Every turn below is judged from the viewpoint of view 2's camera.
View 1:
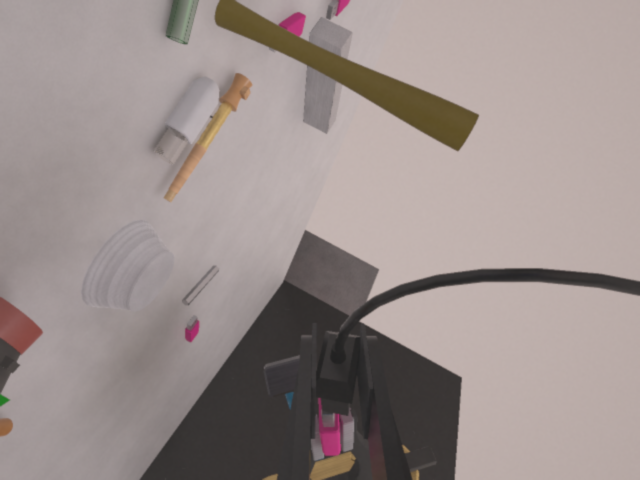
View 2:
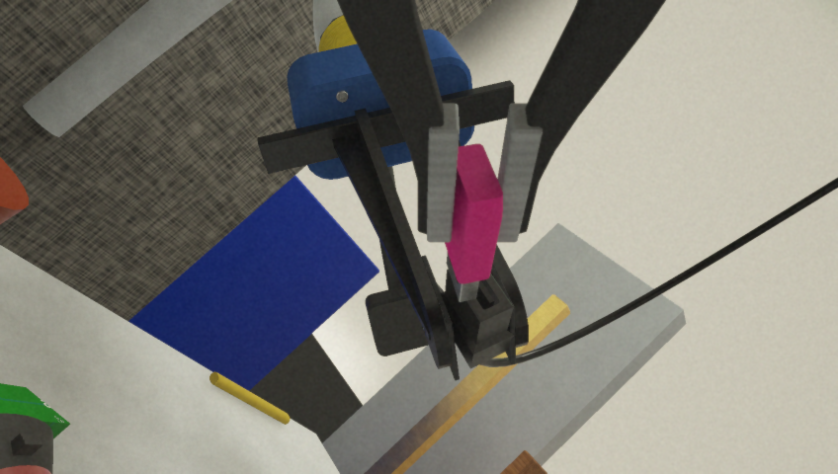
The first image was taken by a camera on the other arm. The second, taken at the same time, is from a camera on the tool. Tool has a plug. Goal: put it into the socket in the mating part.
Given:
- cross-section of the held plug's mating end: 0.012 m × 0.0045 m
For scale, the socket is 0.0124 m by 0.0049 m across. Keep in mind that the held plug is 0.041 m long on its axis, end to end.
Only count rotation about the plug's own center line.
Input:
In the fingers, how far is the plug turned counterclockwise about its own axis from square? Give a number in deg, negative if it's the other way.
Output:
+14
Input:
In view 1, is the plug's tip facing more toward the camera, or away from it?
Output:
toward
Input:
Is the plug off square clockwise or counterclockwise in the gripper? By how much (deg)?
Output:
14 deg counterclockwise
